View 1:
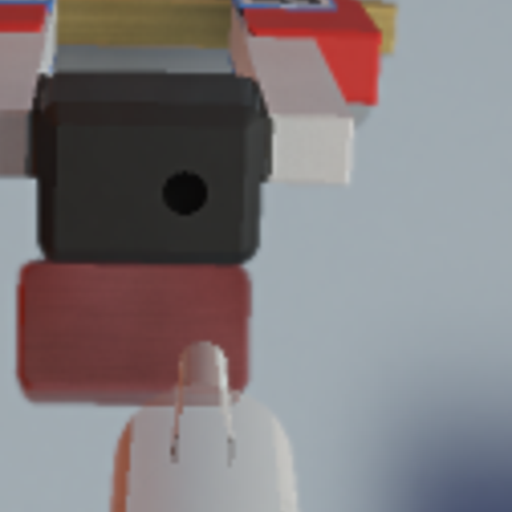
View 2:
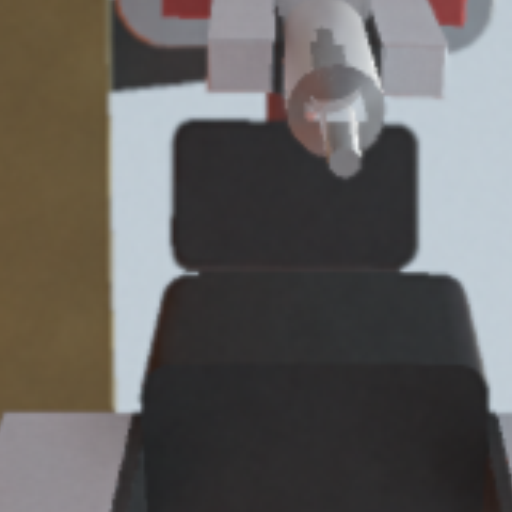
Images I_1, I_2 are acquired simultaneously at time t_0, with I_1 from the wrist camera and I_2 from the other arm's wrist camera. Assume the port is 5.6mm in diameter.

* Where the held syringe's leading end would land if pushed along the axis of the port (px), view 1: [183, 187]

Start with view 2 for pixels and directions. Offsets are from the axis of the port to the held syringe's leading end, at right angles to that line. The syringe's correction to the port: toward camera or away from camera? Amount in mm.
Toward camera, 0.7 mm.

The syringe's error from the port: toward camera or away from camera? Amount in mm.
Away from camera, 0.7 mm.
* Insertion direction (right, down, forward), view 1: [-0.06, -0.47, 0.88]
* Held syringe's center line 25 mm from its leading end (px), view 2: [335, 107]
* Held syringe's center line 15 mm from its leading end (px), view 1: [202, 427]
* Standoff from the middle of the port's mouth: 61.6 mm

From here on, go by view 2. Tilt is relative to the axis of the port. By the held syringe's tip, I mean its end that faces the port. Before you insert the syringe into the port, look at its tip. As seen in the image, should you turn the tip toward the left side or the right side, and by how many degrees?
The left side, 2 degrees

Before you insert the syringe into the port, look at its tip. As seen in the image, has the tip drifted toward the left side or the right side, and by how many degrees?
The right side, 2 degrees
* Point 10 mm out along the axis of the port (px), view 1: [187, 215]
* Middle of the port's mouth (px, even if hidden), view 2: [360, 359]
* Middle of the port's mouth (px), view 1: [185, 193]
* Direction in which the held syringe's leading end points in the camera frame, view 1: [-0.03, -0.49, 0.87]

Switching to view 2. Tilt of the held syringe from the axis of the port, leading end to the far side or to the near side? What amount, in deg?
1 degree to the far side

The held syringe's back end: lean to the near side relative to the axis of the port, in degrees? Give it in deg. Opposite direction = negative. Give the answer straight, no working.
+1
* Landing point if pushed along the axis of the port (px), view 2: [357, 366]
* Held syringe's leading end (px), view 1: [202, 362]
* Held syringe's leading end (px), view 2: [344, 162]
